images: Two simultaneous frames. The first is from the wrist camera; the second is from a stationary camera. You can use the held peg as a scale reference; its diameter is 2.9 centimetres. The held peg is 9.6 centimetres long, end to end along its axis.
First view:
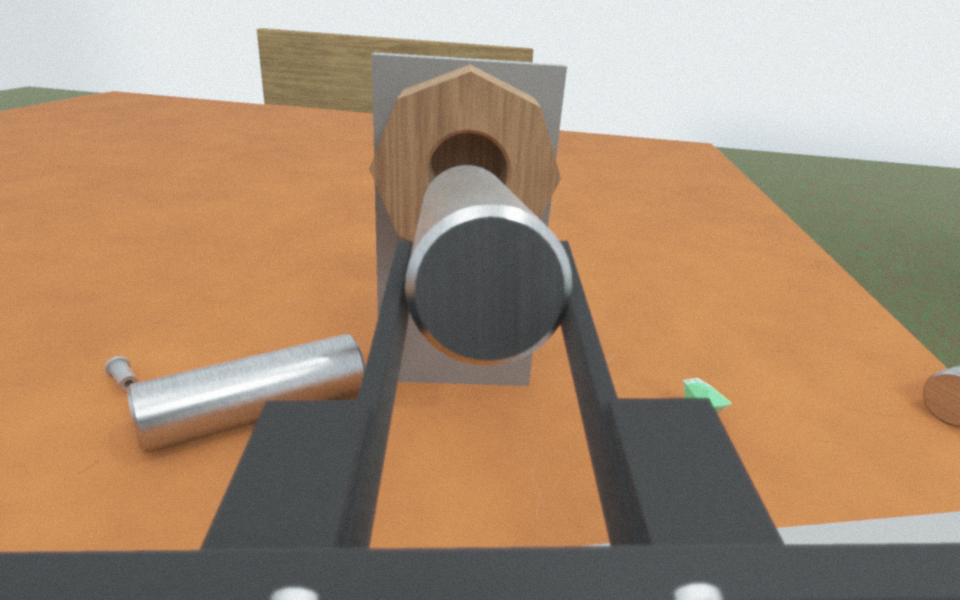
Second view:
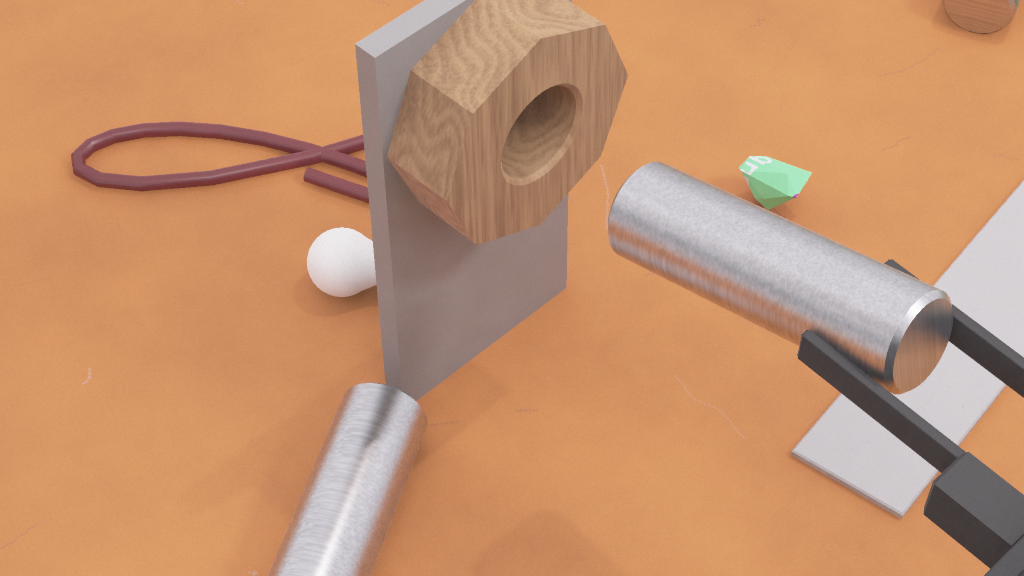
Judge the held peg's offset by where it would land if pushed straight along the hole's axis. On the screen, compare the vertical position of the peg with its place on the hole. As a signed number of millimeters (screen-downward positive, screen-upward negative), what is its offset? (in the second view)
+2 mm
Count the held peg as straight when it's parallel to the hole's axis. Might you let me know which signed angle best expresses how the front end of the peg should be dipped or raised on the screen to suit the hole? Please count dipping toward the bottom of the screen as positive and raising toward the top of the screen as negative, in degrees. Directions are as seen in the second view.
-7°
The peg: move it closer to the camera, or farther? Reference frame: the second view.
Closer
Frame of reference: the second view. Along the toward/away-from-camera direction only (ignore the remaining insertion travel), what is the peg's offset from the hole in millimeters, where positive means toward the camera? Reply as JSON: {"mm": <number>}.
{"mm": -1}
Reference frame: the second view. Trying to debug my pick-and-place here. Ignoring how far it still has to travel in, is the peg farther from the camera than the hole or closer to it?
Farther
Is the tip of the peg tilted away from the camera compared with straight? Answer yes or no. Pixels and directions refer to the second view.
yes
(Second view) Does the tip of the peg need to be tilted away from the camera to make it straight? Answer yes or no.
no
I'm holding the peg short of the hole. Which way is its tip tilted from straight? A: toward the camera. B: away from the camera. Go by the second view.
B
